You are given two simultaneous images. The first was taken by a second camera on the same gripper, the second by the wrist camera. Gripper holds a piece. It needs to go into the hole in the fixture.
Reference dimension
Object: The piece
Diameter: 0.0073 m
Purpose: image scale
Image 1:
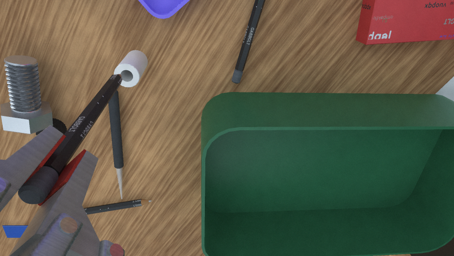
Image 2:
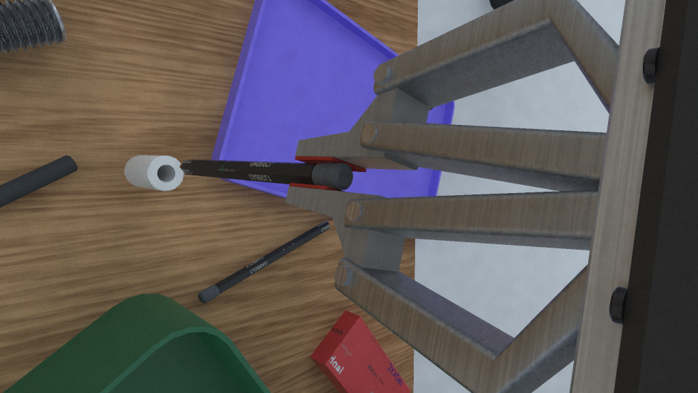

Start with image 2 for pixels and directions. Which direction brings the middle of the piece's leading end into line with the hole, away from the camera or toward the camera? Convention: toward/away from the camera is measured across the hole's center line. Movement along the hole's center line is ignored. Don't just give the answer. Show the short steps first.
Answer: Image 2: leading end at [179, 166], hole at [166, 173]
Image 1: leading end at [120, 74], hole at [126, 75]
Let g be the gap along the axis, d the offset away from image 2's camera, and s the offset downward in image 2
s ≈ -3.7 mm
In image 2 it looks 5.4 mm out along the axis: 0.34 g + 0.94 d + 0.02 s = 5.4
In image 1 it looks 1.4 mm out along the axis: 0.4 g - 0.92 d + 0.01 s = 1.4
Solving: g = 9.3 mm, d = 2.5 mm
=> toward
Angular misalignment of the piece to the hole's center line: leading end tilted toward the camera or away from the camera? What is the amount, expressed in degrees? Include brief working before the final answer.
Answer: Leading end at [179, 166]
50 mm back along its center line: [233, 169]
If it were straight, that would be at [232, 169]
The difference has a component of 1.4 px away from the camera
At about 2.46 px/mm, that's 1.4 / 2.46 = 0.6 mm
Its rear end leans asin(0.6 / 50) = 1° that way, so its leading end points toward the camera
=> toward, 1 degree
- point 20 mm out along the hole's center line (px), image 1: [119, 86]
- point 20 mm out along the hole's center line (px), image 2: [183, 175]
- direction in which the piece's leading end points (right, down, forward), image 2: [-0.69, -0.07, 0.72]
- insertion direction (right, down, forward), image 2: [-0.68, -0.06, 0.73]
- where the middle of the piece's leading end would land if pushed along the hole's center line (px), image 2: [172, 165]
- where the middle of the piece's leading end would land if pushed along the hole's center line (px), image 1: [123, 69]
